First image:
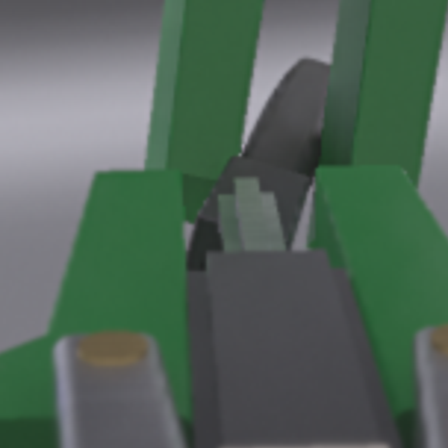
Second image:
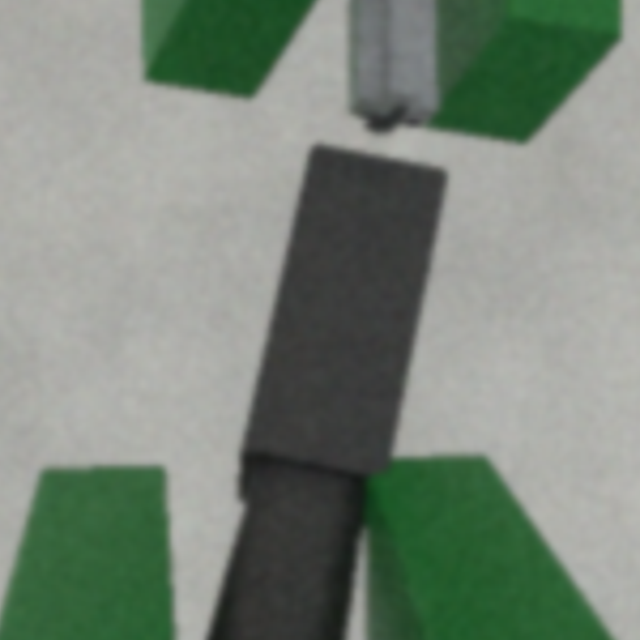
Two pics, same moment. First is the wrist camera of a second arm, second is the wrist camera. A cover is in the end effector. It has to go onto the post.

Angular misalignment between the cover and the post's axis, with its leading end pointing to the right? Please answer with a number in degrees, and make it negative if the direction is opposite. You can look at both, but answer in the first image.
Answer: -10.8

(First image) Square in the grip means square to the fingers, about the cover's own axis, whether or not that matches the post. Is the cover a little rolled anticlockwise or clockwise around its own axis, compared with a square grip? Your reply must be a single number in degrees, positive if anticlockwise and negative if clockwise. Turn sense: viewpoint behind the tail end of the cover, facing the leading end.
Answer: -0.3

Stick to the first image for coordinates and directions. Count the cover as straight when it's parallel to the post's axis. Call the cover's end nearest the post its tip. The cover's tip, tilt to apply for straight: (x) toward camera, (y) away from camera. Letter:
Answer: y

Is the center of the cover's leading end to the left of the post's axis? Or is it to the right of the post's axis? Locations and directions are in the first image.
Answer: Left

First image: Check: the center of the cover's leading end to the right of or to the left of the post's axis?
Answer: Left

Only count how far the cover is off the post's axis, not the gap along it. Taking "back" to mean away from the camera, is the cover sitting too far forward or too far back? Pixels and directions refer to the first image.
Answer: too far back

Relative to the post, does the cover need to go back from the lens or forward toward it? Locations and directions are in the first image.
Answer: Forward toward the lens, 7.3 mm.

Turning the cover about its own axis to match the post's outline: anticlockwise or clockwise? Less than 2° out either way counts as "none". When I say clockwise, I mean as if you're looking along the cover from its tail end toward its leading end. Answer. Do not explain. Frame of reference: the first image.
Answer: Clockwise

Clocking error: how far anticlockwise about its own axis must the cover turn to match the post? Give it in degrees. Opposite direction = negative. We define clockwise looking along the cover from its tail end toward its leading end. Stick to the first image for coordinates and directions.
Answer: -15.3
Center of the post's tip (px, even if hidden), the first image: (245, 202)
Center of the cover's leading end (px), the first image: (230, 271)
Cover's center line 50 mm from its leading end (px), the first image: (288, 143)
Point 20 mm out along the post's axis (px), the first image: (236, 147)
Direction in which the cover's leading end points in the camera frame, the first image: [-0.14, 0.27, -0.95]
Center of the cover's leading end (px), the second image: (375, 187)
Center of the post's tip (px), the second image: (392, 120)
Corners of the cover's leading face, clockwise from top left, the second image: (310, 138), (451, 167), (436, 233), (303, 206)
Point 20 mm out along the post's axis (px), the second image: (392, 400)
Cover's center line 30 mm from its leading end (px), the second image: (288, 587)
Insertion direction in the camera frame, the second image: [0.02, -0.94, 0.35]
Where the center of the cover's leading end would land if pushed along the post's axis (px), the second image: (375, 172)
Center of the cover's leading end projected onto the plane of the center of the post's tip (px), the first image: (230, 275)
